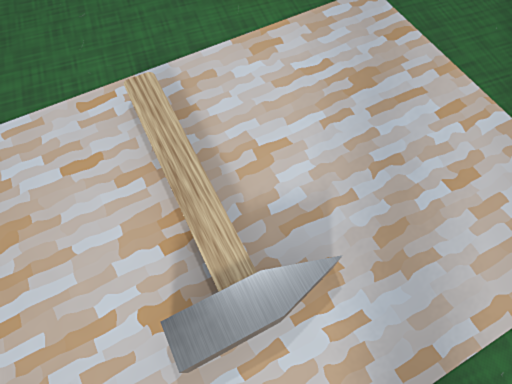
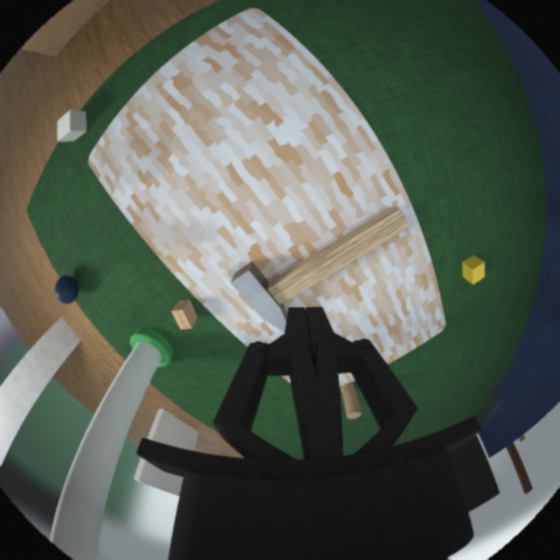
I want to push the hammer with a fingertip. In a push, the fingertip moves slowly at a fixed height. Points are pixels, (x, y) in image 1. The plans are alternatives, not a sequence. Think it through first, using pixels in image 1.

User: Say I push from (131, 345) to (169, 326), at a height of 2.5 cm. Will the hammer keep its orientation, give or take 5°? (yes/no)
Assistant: Center of mass: (237, 294)
The line of the push goes through the center of mass.
That leaves almost no lever to turn it.
Answer: yes

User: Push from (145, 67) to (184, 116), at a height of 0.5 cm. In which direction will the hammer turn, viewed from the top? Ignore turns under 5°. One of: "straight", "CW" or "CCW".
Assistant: Center of mass: (237, 294)
Looking along the push, its line passes 4.9 cm left of the center of mass.
The fingertip meets that side 51° from head-on, so it slides along it, and the force ends up near the center of mass.
Answer: straight
